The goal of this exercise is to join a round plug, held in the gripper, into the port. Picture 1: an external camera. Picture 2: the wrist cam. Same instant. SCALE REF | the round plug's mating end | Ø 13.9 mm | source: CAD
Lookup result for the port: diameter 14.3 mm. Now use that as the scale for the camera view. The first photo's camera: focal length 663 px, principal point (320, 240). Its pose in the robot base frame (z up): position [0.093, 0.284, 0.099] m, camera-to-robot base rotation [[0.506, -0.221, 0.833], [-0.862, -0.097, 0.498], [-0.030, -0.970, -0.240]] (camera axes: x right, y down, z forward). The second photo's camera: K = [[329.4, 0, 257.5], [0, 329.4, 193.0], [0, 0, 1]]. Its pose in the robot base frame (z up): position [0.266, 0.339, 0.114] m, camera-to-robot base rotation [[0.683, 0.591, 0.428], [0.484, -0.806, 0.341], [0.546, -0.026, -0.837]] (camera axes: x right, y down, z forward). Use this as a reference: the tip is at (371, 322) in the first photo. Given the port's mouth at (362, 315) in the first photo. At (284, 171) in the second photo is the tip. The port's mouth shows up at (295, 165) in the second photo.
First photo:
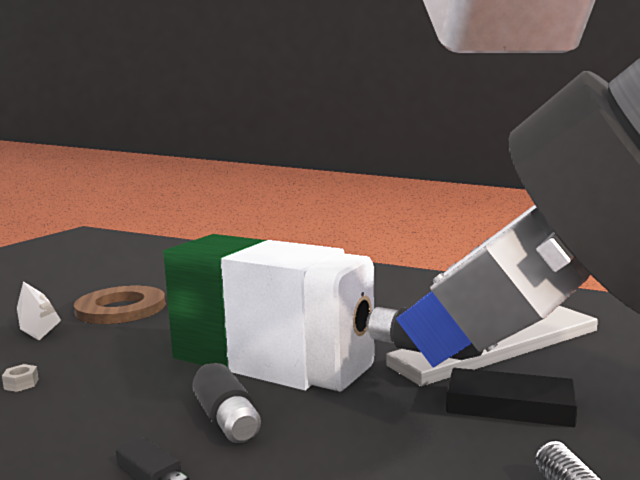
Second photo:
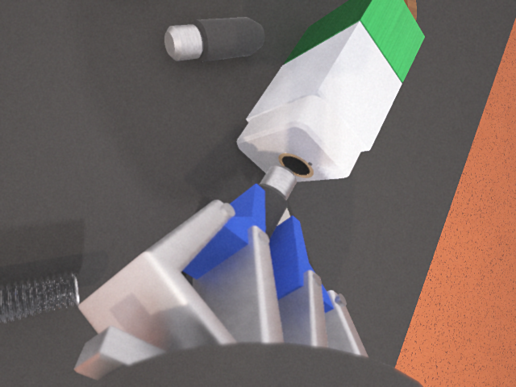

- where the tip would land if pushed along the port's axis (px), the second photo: (290, 162)
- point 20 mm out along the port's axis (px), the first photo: (405, 323)
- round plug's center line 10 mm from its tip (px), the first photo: (392, 326)
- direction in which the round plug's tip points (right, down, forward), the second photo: [0.48, -0.81, 0.34]
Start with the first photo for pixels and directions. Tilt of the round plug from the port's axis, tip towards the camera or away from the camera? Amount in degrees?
0°
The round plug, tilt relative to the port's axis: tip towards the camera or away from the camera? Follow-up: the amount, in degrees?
0°
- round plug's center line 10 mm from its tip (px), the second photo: (274, 189)
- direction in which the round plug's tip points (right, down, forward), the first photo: [-0.86, -0.10, 0.50]
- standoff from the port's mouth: 5.6 mm
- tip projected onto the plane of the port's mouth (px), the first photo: (359, 320)
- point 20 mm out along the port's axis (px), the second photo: (275, 201)
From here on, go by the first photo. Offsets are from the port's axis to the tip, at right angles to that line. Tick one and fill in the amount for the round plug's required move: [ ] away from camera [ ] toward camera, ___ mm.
Away from camera, 2.1 mm
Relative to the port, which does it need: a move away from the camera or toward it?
away
